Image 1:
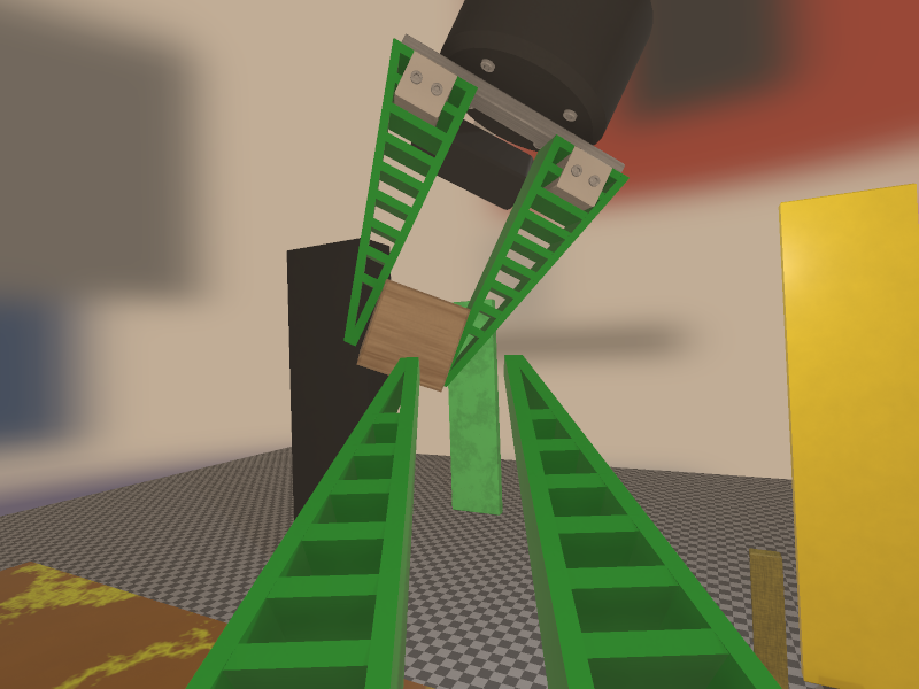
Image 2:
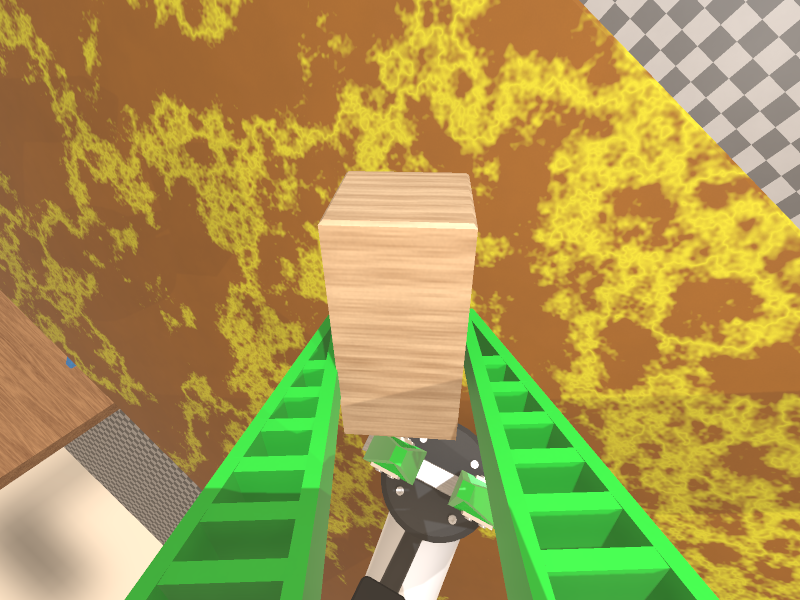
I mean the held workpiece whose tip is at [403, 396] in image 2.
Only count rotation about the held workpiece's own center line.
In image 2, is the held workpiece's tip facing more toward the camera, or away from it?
Away

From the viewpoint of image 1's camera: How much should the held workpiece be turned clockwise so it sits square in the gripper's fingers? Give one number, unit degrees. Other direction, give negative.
+6

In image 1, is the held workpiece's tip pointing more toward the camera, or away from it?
Toward

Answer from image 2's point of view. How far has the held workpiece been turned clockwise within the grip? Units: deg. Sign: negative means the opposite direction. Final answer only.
+6
